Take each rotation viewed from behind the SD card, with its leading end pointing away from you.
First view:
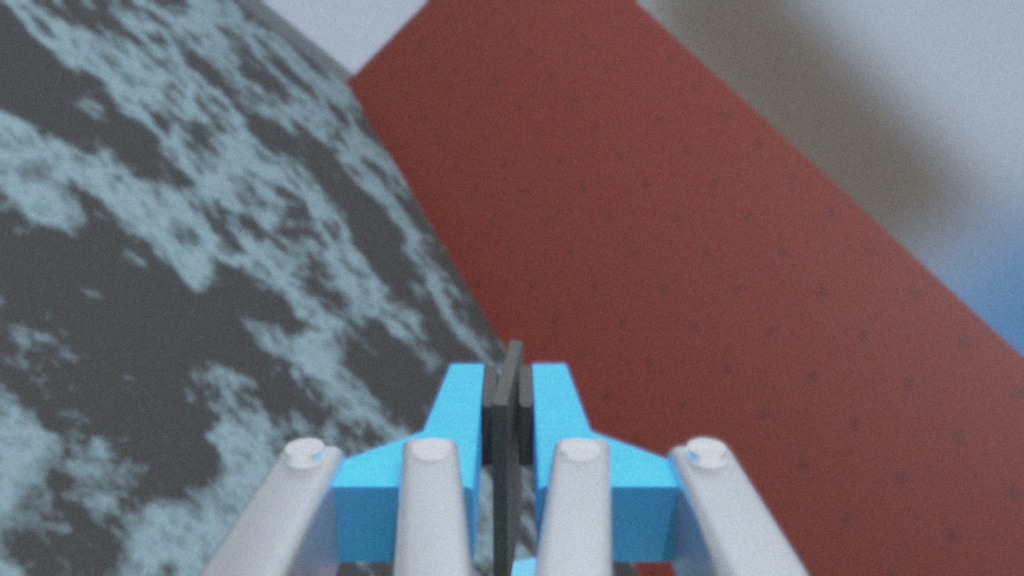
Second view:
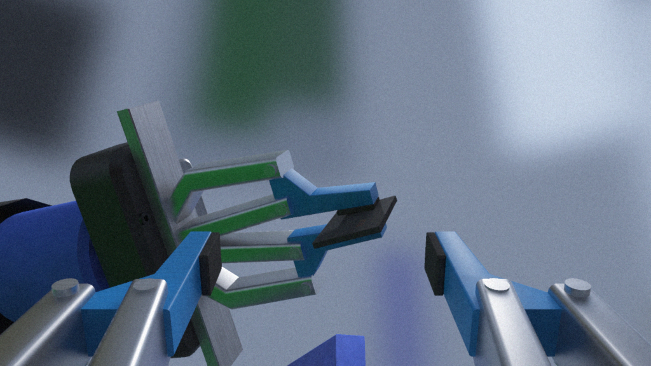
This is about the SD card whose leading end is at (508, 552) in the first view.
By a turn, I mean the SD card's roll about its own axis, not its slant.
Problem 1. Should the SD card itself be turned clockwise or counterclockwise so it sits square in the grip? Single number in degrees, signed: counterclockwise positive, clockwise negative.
5.5

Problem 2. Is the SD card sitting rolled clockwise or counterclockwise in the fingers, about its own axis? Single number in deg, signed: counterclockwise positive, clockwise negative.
-5.5

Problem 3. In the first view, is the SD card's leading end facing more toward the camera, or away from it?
Away
